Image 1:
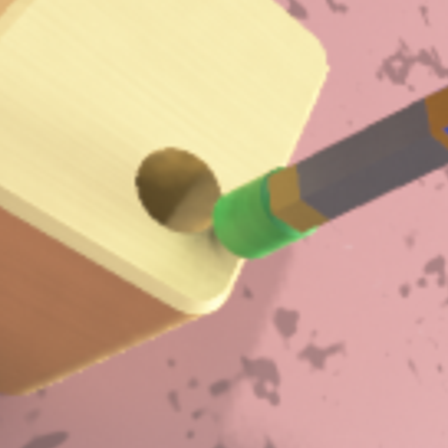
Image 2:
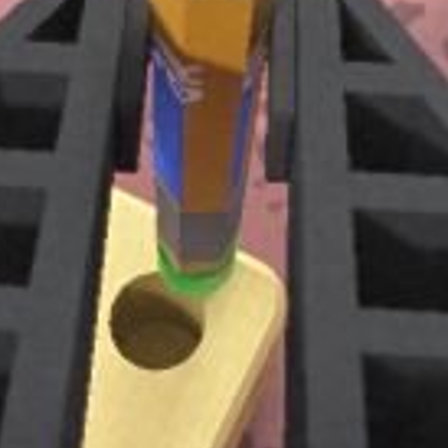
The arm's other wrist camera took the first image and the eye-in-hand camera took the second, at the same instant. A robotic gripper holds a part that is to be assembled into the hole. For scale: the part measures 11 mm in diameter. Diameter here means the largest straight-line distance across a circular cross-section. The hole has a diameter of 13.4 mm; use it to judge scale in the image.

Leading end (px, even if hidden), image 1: (241, 226)
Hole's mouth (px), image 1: (180, 190)
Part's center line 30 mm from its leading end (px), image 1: (390, 152)
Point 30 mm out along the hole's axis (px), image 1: (334, 111)
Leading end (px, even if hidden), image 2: (196, 257)
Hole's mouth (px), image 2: (157, 320)
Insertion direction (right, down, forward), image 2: [-0.03, 0.50, 0.87]
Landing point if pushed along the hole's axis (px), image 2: (195, 261)
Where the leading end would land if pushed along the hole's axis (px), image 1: (231, 231)
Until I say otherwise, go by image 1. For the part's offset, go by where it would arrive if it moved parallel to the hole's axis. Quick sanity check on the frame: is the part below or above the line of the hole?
Below
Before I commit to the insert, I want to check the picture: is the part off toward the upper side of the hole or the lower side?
It's off toward the lower side in the picture.
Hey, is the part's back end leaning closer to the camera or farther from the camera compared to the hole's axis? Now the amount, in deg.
Closer, 1.5°
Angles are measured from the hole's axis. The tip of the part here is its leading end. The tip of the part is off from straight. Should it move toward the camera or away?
toward
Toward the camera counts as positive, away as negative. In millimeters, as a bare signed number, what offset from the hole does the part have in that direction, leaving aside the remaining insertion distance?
-3.9
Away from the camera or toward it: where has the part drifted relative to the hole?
Away from it
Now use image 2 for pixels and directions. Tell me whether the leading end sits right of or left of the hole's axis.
Right
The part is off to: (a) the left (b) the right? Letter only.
b
